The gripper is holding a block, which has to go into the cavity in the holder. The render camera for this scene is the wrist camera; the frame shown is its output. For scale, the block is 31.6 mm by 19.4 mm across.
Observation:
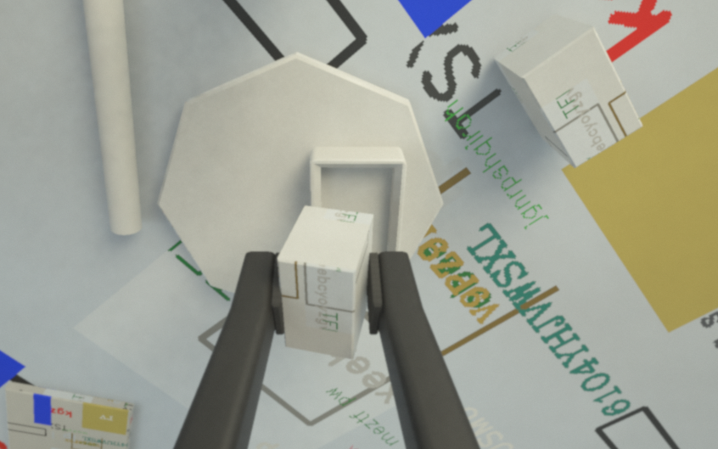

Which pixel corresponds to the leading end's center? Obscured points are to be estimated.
(338, 253)
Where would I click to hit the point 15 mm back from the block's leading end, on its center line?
(326, 287)
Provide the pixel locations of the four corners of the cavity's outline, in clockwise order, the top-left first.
(320, 170), (395, 170), (388, 266), (321, 266)
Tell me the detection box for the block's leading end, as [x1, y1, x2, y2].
[307, 206, 371, 296]
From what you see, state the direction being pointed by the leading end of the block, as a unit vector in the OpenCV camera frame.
[0.24, -0.57, 0.79]
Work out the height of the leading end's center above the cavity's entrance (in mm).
12.5 mm
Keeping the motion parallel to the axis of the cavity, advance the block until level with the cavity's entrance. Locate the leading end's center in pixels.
(338, 232)
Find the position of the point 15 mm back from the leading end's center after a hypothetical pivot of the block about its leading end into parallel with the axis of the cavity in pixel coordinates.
(340, 283)
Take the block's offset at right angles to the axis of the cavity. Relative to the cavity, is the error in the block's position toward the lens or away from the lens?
Away from the lens
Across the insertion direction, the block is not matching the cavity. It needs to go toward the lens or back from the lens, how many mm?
Toward the lens, 3.6 mm.
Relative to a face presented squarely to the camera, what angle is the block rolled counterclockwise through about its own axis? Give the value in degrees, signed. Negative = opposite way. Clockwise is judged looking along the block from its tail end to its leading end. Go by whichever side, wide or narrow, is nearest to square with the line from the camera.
16
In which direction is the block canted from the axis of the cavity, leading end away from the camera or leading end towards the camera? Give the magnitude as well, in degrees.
Towards, 5°
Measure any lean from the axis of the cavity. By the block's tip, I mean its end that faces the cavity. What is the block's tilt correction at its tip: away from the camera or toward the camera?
The tip needs 5° away from the camera.
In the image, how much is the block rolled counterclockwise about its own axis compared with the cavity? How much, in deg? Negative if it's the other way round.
0
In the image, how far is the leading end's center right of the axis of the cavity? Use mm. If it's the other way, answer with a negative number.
-6.0
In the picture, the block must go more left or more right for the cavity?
More right
